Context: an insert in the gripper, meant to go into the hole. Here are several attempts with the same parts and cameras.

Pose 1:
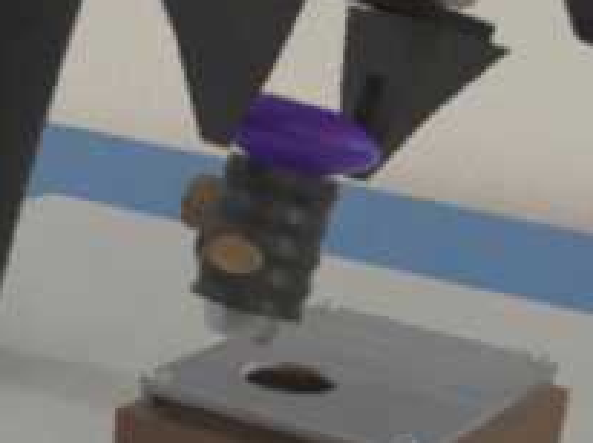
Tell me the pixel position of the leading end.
(238, 335)

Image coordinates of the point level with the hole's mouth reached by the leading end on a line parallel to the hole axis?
(234, 369)

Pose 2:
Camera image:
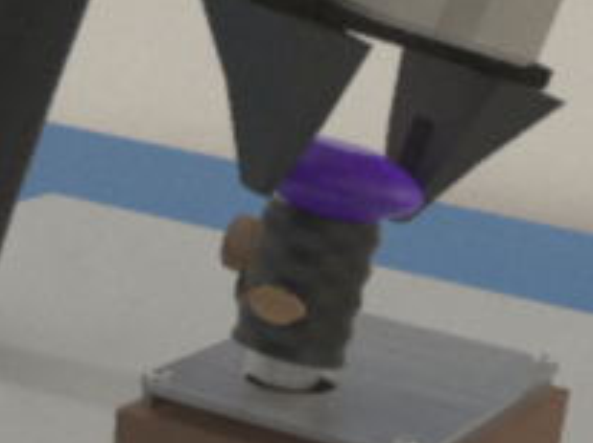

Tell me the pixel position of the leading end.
(279, 378)

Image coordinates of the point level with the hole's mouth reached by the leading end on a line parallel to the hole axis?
(279, 383)

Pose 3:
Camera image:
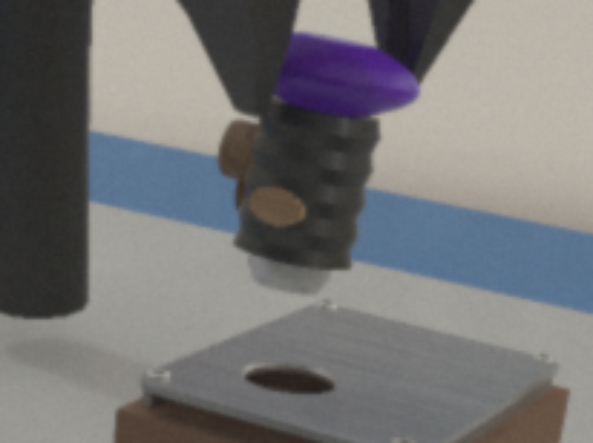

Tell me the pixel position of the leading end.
(285, 285)

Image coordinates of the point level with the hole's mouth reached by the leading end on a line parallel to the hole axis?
(274, 382)

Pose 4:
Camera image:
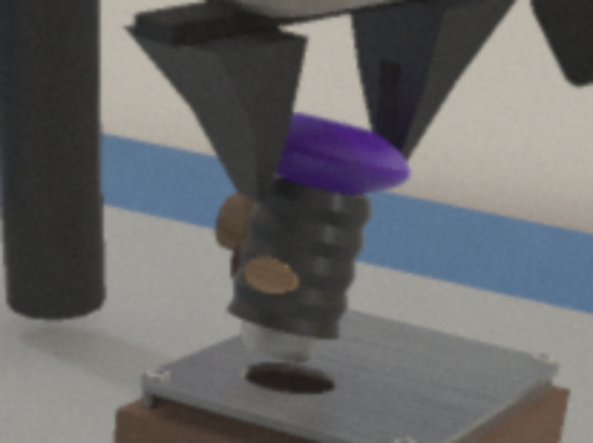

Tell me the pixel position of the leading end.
(275, 352)

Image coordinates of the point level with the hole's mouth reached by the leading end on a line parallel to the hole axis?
(273, 370)

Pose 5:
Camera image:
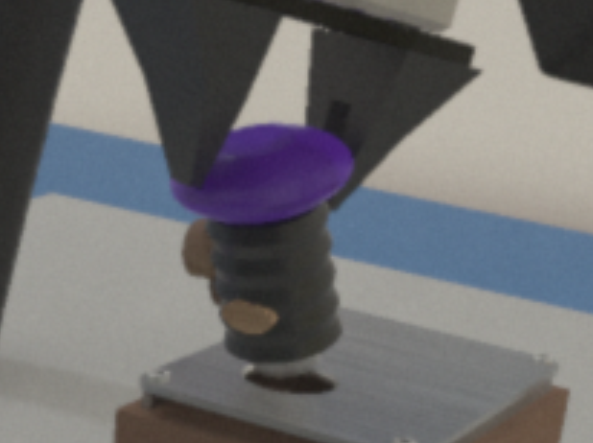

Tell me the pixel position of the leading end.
(286, 360)

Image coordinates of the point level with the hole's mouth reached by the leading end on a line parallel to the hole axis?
(284, 378)

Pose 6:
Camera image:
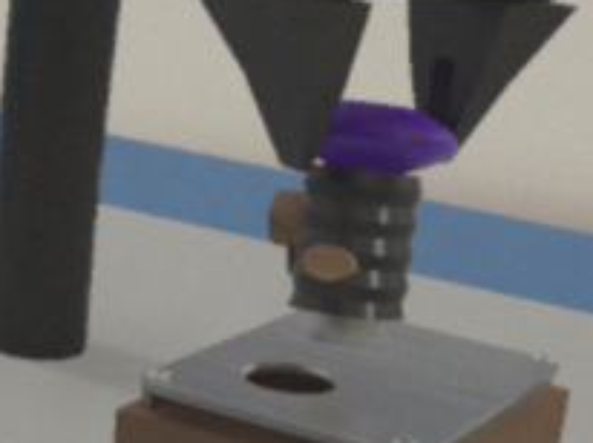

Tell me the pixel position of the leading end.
(341, 342)

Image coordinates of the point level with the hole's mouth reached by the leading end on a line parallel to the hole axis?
(336, 379)

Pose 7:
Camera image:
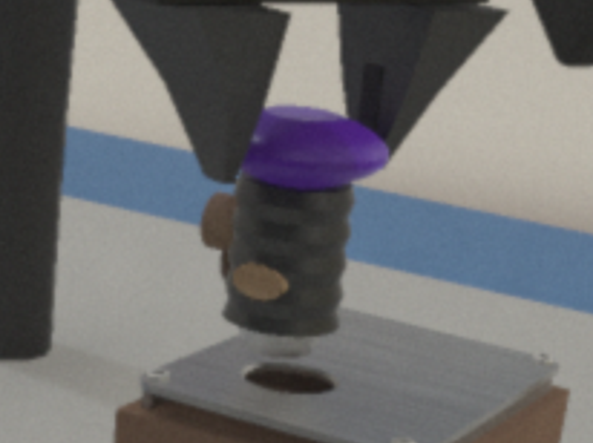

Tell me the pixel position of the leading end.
(277, 348)

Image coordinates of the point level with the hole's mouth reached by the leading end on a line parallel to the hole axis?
(274, 372)

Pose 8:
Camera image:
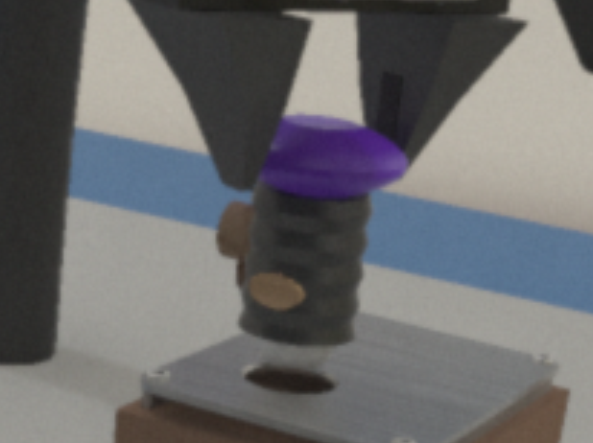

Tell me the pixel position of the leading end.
(292, 358)

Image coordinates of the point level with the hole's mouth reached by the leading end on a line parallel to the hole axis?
(290, 378)
